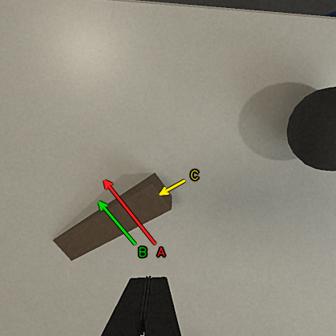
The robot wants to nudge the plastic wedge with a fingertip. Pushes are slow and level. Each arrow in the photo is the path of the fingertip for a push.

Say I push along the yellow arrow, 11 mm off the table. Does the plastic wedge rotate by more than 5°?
No.
